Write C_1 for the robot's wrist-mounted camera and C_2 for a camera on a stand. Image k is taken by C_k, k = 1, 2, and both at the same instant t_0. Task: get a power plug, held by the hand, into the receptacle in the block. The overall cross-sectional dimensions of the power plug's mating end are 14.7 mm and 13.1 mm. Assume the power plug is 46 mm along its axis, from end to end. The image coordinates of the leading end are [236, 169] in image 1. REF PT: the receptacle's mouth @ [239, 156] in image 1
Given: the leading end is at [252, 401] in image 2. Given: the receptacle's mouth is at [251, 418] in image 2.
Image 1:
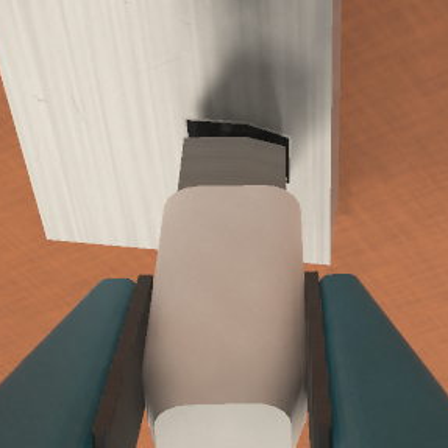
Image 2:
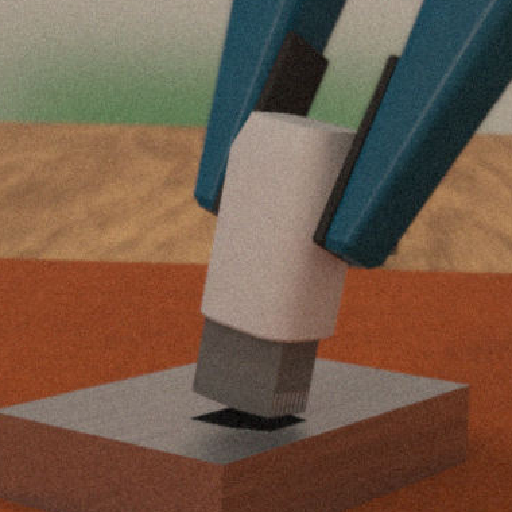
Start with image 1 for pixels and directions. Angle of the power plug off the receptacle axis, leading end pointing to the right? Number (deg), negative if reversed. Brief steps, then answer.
Leading end at [236, 169]
30 mm back along its center line: [229, 328]
If it were straight, that would be at [192, 338]
The difference has a component of 32.5 px to the right
At about 8.06 px/mm, that's 32.5 / 8.06 = 4.0 mm
Its rear end leans asin(4.0 / 30) = 8° that way, so its leading end points to the left
Answer: -8
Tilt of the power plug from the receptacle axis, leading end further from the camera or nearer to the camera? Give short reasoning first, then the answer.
Leading end at [236, 169]
30 mm back along its center line: [229, 328]
If it were straight, that would be at [192, 338]
The difference has a component of 14.9 px nearer to the camera
At about 4.66 px/mm, that's 14.9 / 4.66 = 3.2 mm
Its rear end leans asin(3.2 / 30) = 6° that way, so its leading end points further from the camera
Answer: Further
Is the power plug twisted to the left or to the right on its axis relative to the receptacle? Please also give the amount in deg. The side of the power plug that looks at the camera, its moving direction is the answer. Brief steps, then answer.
Across its leading end, its midline runs from [187, 170] to [285, 169]
Matched to the receptacle, that would run from [187, 171] to [285, 168]
So it's rolled about 1° to the right
Answer: Right, 1 degree
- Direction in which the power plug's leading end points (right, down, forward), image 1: [-0.03, -0.58, 0.82]
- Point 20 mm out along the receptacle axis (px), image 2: [253, 296]
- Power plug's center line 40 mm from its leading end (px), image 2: [298, 158]
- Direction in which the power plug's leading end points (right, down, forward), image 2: [-0.20, 0.97, 0.17]
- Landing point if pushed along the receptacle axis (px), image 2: [251, 418]
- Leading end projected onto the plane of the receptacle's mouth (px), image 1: [239, 156]
